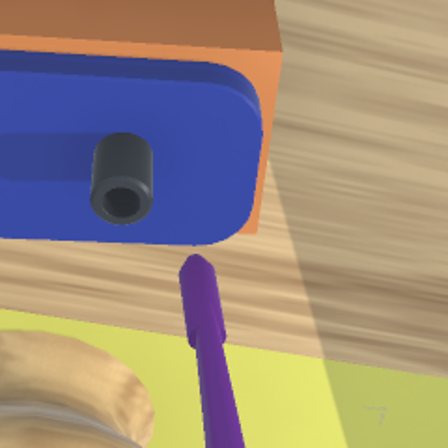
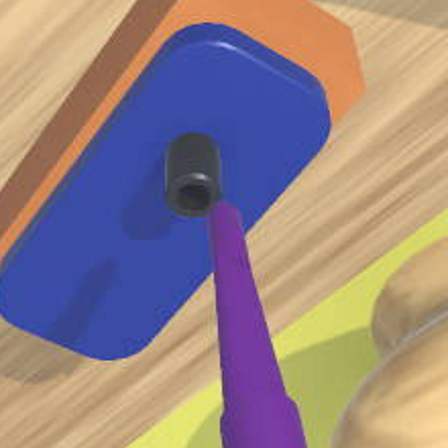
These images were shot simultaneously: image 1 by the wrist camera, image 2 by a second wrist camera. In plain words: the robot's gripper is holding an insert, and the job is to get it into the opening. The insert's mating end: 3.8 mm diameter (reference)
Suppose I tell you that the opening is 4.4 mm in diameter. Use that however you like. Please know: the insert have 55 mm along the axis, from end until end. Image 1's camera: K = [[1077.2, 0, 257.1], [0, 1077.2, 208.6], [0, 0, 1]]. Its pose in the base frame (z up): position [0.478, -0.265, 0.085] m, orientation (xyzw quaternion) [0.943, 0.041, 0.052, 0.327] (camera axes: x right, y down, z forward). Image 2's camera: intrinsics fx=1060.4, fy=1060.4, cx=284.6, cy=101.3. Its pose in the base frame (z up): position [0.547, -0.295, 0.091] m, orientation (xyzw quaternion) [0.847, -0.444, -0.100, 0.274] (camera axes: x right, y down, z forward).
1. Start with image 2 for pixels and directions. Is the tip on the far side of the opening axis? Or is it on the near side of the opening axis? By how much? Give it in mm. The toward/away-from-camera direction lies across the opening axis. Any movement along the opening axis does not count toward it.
7.3 mm to the near side
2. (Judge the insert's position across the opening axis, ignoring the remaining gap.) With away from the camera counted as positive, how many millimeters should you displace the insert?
7.3 mm
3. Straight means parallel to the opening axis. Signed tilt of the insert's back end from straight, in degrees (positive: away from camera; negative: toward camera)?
-3°
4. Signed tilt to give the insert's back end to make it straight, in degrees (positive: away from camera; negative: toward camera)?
+3°
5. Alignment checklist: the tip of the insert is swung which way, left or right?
left
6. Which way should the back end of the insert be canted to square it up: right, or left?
It should be canted left.
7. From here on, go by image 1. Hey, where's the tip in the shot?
(194, 260)
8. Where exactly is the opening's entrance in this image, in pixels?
(121, 203)
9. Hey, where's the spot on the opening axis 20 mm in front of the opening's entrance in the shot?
(115, 328)
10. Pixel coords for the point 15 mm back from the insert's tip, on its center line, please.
(212, 369)
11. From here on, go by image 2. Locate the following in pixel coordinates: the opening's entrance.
(193, 198)
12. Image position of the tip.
(221, 207)
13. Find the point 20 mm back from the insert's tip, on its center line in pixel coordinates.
(244, 332)
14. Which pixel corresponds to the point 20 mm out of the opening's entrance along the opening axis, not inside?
(193, 314)
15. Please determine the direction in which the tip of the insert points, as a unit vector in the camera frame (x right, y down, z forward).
[-0.16, -0.51, 0.85]
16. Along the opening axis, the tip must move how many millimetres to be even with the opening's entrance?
11.0 mm
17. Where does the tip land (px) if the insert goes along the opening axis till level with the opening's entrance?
(219, 149)
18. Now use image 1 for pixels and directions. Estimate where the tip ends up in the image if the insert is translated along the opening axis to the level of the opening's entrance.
(192, 196)
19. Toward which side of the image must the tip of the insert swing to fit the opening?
Right
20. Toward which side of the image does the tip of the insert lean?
Left
